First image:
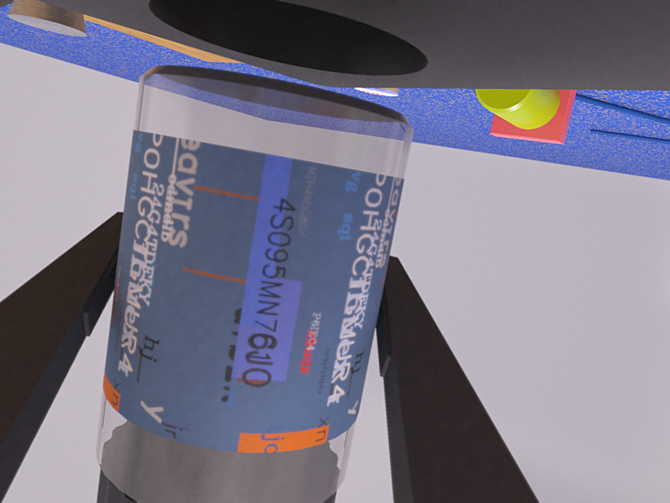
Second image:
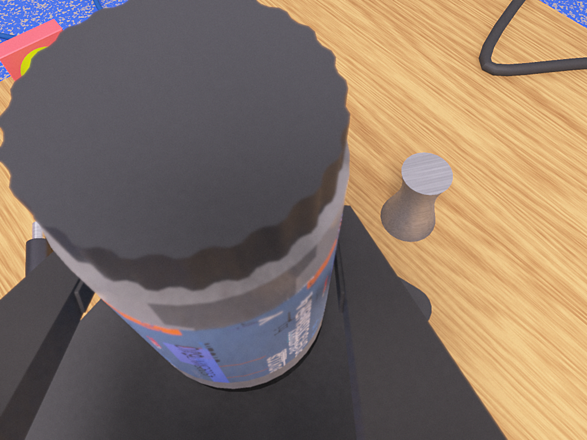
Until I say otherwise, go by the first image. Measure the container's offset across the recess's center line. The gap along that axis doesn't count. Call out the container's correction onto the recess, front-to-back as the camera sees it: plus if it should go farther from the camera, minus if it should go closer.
+2 mm
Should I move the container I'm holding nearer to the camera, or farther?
I should move it farther.
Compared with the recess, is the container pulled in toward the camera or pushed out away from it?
Pulled in
